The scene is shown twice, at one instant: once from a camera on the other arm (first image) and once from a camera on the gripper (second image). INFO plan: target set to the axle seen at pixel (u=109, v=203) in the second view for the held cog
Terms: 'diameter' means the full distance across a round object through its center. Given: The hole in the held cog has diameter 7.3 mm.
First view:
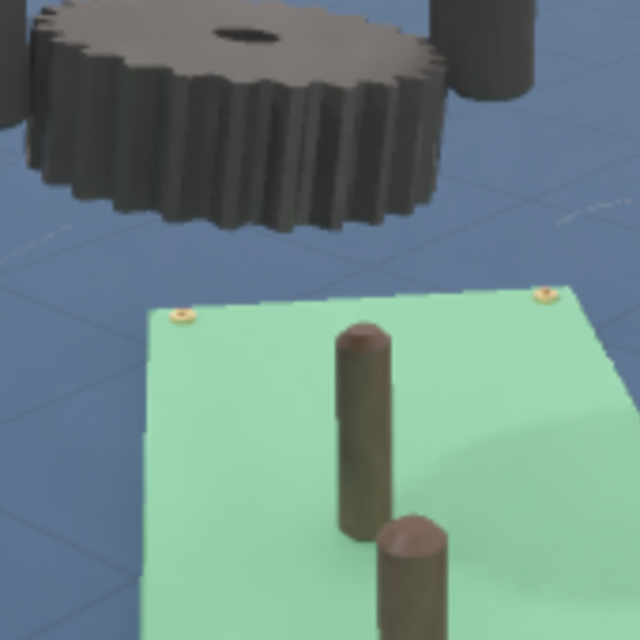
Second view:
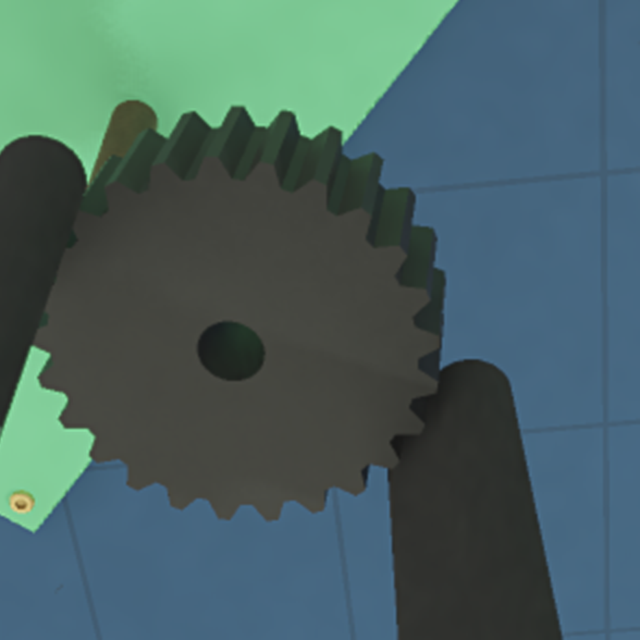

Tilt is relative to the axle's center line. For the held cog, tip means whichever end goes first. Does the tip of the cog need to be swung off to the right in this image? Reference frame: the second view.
No.
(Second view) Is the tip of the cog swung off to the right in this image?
Yes.
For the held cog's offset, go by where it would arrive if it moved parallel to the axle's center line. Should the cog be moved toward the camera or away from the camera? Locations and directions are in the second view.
away from the camera
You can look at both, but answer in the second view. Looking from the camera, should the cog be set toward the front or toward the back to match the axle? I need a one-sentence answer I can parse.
It should be set toward the back.
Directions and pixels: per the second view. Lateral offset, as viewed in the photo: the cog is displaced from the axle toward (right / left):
Right
